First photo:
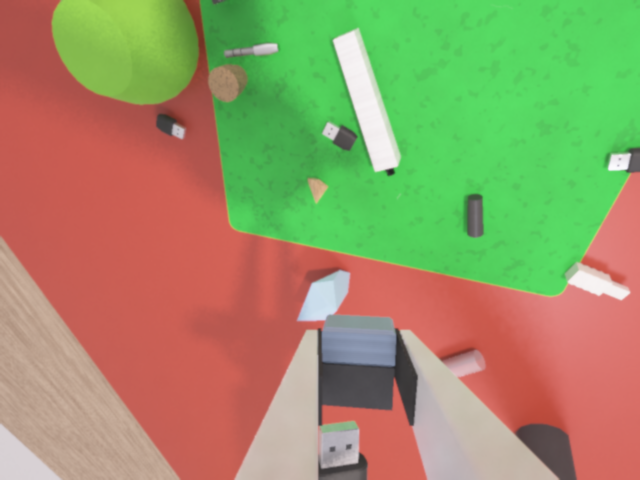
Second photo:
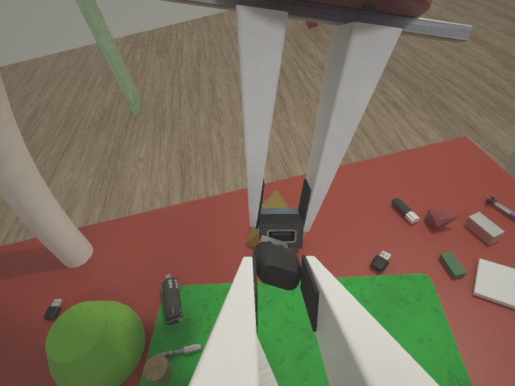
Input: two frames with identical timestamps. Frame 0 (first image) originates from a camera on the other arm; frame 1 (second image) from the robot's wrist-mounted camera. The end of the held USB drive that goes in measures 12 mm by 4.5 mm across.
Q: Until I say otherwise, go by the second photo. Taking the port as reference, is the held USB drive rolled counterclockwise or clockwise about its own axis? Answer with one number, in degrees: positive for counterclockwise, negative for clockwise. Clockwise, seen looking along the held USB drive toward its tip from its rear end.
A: -20
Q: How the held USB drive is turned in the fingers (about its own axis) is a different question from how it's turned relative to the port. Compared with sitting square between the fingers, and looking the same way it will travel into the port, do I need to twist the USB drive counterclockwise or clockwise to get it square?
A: counterclockwise
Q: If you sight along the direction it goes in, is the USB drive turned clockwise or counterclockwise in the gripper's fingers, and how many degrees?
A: Clockwise, 20 degrees
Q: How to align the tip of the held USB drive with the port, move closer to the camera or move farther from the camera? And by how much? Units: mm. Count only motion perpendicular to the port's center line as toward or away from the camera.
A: Farther, 2.5 mm
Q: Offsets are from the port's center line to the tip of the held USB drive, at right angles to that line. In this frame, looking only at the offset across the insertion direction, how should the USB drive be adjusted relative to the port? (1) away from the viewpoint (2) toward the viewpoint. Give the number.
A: 1
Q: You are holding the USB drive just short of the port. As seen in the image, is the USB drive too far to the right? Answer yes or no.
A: No
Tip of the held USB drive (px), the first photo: (338, 426)
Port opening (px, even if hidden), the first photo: (356, 396)
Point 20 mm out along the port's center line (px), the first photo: (354, 454)
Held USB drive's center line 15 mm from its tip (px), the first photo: (337, 470)
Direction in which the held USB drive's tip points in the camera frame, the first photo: [0.01, -0.99, -0.15]
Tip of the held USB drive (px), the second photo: (272, 242)
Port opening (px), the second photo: (281, 236)
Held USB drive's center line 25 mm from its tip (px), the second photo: (278, 271)
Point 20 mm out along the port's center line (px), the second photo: (286, 255)
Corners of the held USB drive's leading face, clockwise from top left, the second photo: (262, 234), (286, 242), (283, 250), (258, 243)
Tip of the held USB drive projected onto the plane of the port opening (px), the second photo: (271, 233)
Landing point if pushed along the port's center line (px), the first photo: (339, 397)
